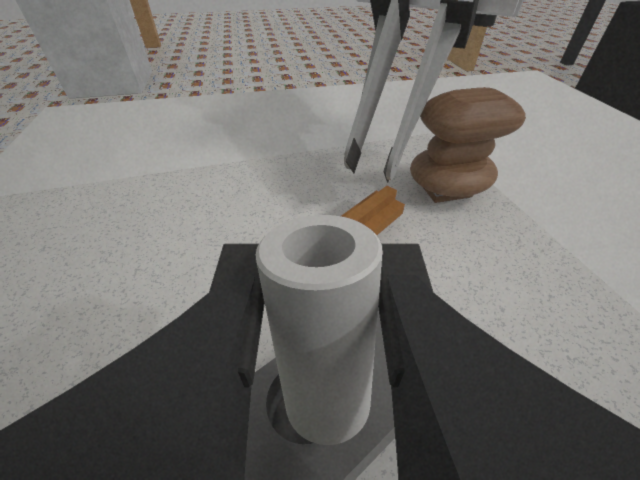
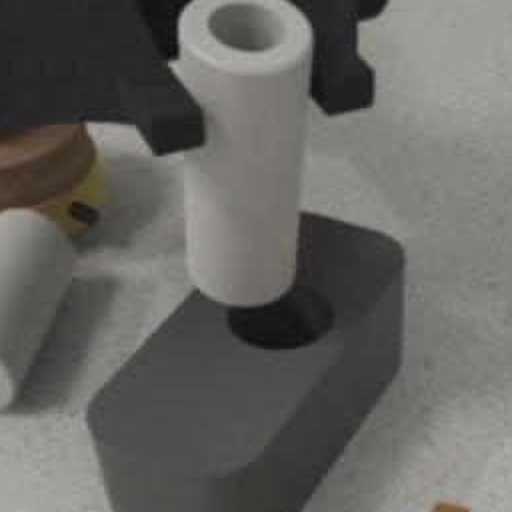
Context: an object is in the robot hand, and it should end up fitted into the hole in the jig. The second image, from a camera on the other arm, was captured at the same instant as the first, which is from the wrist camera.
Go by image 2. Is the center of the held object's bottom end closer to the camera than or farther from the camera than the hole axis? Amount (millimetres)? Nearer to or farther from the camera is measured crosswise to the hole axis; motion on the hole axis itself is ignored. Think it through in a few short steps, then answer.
Image 2: leading end at (241, 266), hole at (280, 315)
Image 1: leading end at (327, 399), hole at (305, 399)
Let g be the gap along the axis, d the offset away from image 2's camera, and s the offset to the right in image 2
s ≈ -7.8 mm
In image 2 it looks 10.5 mm out along the axis: 0.81 g + 0.59 d + 0.01 s = 10.5
In image 1 it looks -0.8 mm out along the axis: 0.33 g - 0.84 d + 0.43 s = -0.8
Solving: g = 11.9 mm, d = 1.6 mm
Answer: 1.6 mm farther
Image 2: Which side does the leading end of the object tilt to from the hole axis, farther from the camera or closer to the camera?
Farther
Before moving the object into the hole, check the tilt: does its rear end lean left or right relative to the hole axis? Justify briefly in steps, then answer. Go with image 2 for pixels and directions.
Leading end at (241, 266)
50 mm back along its center line: (246, 43)
If it were straight, that would be at (216, 18)
The difference has a component of 28.4 px right
At about 5.6 px/mm, that's 28.4 / 5.6 = 5.1 mm
Its rear end leans asin(5.1 / 50) = 6° that way, so its leading end points left
Answer: Right
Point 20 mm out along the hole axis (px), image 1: (302, 372)
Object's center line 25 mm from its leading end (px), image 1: (324, 341)
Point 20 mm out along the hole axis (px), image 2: (275, 235)
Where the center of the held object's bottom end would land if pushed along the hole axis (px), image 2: (246, 313)
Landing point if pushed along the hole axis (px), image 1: (327, 414)
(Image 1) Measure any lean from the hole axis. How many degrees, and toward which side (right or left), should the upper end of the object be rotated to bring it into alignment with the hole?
2° to the right
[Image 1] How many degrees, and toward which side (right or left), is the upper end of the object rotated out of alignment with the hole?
2° to the left
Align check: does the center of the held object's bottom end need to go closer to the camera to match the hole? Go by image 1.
No
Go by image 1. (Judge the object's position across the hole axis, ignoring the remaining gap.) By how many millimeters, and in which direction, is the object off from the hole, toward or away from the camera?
4.5 mm toward the camera
